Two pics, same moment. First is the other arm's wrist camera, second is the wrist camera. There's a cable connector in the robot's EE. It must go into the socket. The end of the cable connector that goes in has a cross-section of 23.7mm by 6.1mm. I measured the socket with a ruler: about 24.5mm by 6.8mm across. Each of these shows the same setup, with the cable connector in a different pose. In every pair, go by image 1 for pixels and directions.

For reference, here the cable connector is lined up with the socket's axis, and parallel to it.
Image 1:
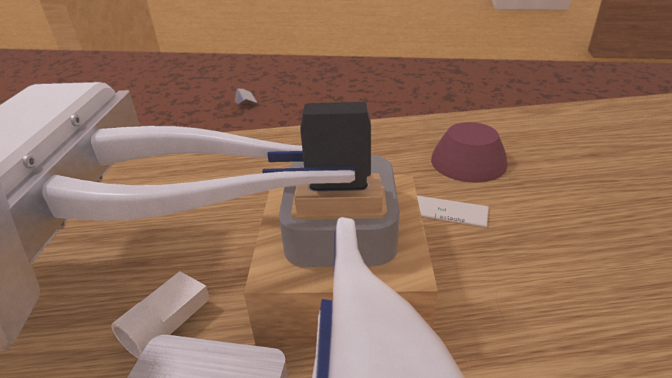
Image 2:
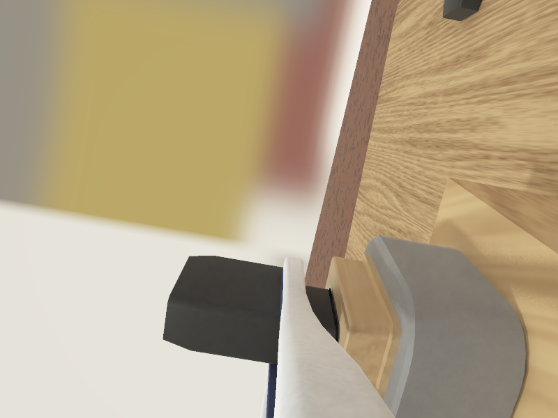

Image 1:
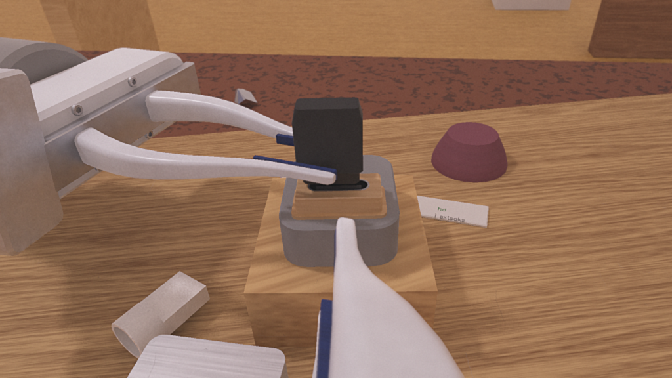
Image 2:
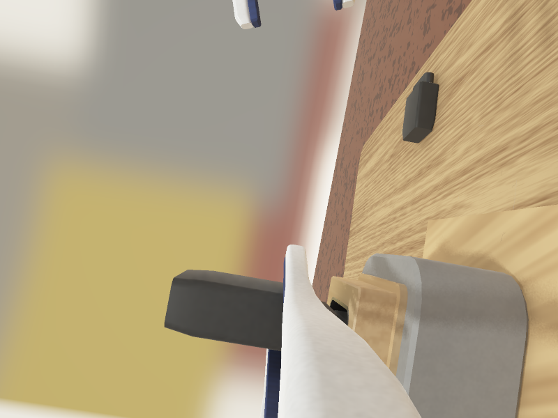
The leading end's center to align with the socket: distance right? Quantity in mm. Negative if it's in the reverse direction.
3.0
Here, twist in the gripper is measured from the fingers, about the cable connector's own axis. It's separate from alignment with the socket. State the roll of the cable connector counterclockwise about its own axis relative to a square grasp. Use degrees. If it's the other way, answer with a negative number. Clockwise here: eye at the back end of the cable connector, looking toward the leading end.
19
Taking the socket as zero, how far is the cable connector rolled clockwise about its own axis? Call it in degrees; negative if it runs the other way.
1
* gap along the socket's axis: 2.2 mm

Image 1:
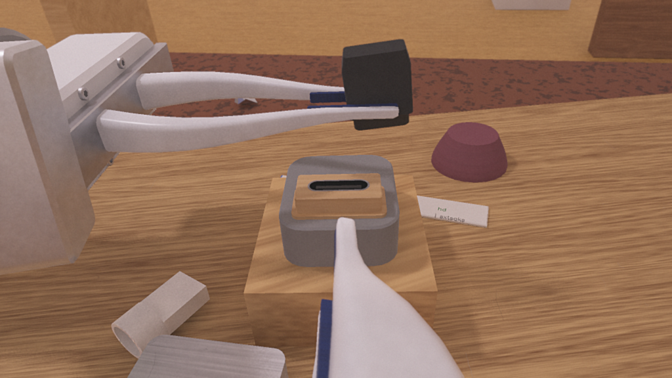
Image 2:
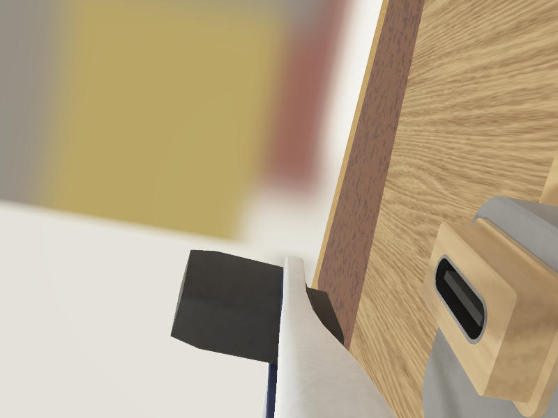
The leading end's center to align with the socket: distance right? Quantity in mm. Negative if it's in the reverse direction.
-18.5
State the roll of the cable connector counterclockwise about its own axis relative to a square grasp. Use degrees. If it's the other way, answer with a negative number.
0
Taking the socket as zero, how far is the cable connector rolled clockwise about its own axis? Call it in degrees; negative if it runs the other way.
0
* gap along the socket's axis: 17.7 mm

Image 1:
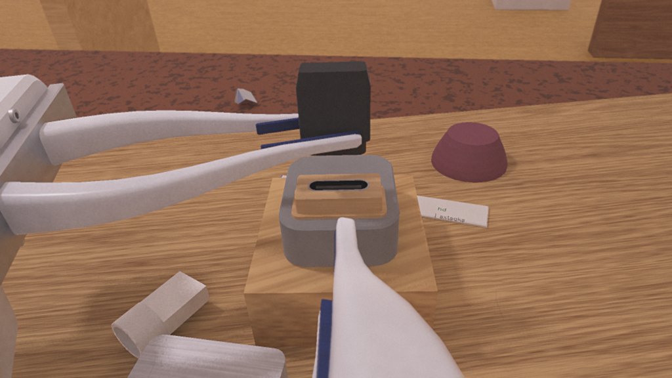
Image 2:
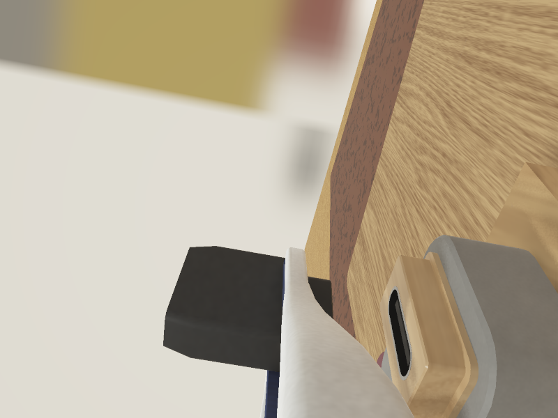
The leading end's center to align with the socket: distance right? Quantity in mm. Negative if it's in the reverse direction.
0.3
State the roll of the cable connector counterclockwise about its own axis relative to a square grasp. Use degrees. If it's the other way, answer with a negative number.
-15
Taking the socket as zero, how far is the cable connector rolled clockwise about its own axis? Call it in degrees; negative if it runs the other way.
0
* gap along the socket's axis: 16.1 mm

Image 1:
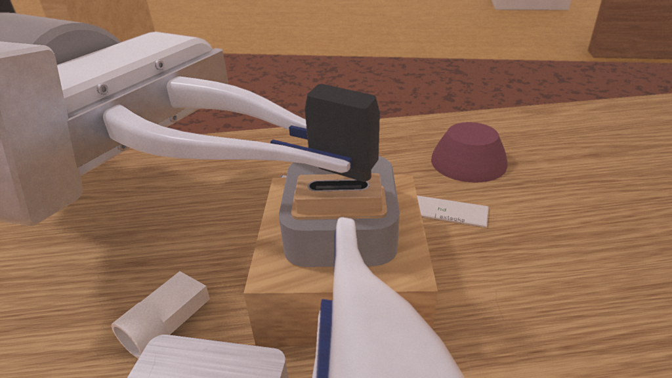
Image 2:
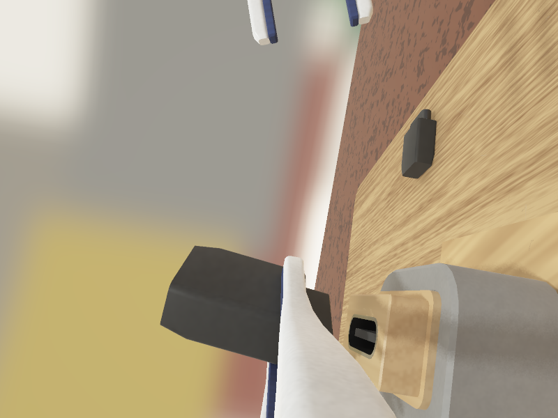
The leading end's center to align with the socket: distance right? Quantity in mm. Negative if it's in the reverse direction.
-2.5
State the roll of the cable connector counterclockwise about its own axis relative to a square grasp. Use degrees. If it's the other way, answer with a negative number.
0
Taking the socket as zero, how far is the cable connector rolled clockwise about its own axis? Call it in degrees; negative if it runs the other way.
27
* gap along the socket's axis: 7.4 mm
